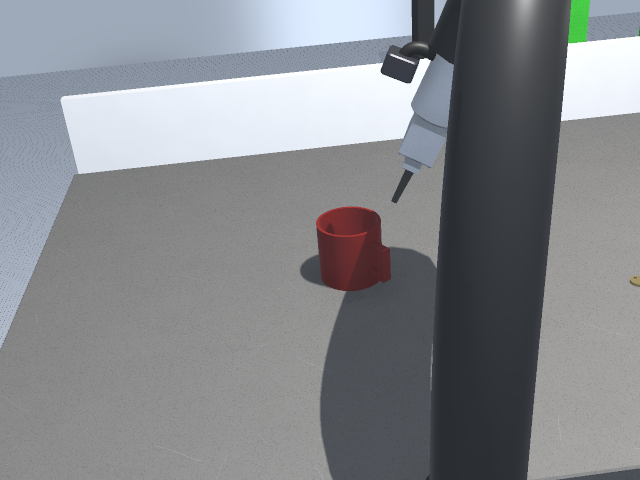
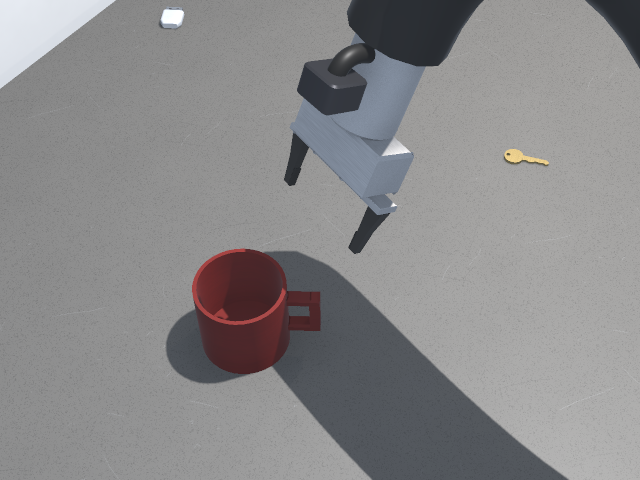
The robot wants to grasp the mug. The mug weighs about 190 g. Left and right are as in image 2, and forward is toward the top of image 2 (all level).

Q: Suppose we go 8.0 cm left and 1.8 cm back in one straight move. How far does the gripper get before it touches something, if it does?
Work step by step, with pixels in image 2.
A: Path of the gripper's tip: (320, 215) to (219, 234)
Height above the table: 13.9 cm to 13.9 cm
Nothing is in the way.
Answer: All the way
